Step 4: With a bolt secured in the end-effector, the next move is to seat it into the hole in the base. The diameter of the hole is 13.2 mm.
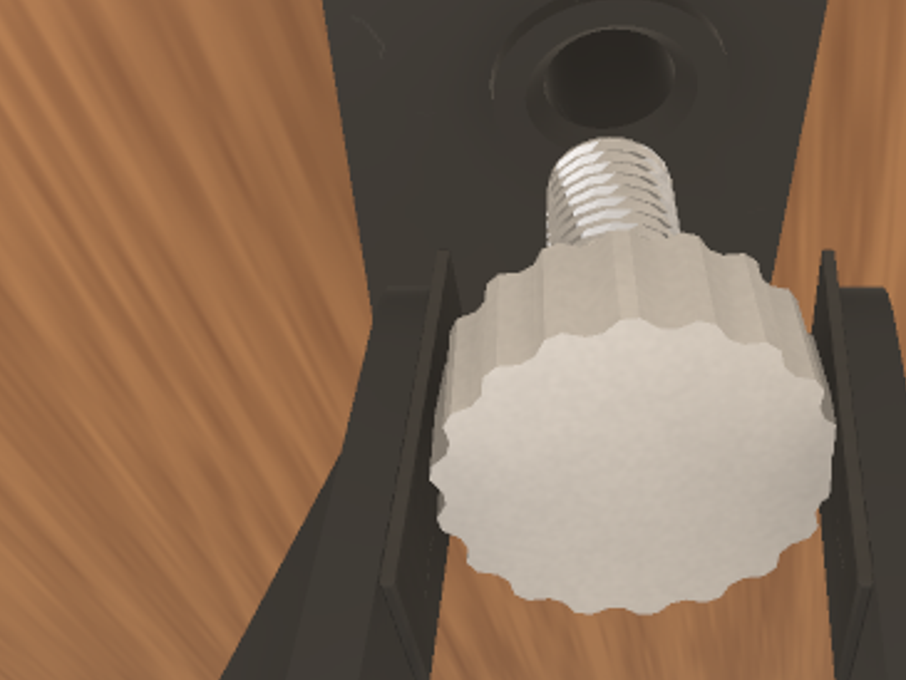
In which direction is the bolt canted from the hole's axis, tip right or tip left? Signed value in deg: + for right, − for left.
2
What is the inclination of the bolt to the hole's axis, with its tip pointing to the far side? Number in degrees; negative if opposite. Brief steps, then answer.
If it were straight, the bolt would be seen about 47° from end-on
It's seen about 33° from end-on
Its rear end leans 47 - 33 = 14° to the near side, so its tip points to the far side
Answer: 14
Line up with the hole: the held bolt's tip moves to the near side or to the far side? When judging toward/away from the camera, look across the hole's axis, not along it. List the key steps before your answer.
Tip at (608, 187), hole at (612, 93)
Gap along the axis ≈ 10.3 mm
Pushed straight in, it lands at (595, 113)
Its miss has a component of 16.4 px to the far side
Scale that way ≈ 7.33 px/mm
Offset = 16.4 / 7.33 = 2.2 mm
Answer: near side
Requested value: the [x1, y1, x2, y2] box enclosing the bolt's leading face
[548, 135, 668, 236]
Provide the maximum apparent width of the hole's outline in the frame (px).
133
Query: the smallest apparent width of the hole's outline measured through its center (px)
98
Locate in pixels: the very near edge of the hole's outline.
(603, 43)
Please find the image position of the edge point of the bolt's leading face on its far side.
(617, 236)
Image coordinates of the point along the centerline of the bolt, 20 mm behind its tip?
(623, 321)
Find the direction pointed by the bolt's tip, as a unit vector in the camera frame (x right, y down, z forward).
[-0.10, -0.53, 0.84]
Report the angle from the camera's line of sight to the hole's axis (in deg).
43
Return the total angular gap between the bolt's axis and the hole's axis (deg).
14
